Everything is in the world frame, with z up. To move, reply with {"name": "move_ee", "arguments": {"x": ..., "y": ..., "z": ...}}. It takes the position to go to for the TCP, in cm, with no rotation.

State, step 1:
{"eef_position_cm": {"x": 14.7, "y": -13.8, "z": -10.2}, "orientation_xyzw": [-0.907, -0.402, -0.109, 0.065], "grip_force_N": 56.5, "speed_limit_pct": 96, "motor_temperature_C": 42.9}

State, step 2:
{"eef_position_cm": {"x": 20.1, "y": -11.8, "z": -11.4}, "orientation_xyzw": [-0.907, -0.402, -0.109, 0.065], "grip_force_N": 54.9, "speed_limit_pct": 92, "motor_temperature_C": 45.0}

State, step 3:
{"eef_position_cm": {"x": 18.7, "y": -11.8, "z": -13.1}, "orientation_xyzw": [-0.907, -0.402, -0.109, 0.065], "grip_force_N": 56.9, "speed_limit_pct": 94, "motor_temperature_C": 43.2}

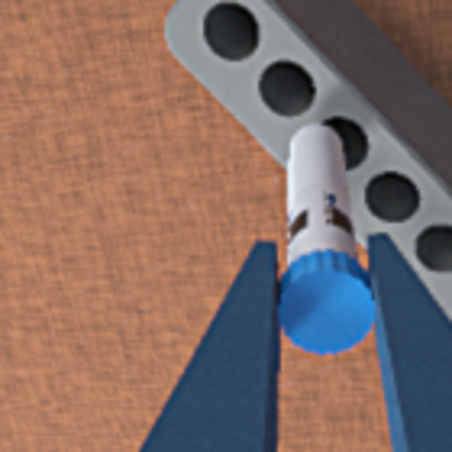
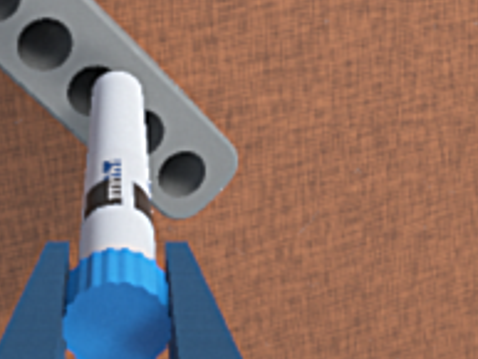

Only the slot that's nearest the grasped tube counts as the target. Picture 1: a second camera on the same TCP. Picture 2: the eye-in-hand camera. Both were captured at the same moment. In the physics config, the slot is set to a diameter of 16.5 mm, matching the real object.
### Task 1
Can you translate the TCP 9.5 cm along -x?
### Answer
{"name": "move_ee", "arguments": {"x": 9.2, "y": -11.8, "z": -13.1}}
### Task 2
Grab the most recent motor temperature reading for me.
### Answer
43.2 C
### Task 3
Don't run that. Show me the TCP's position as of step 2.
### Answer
{"x": 20.1, "y": -11.8, "z": -11.4}
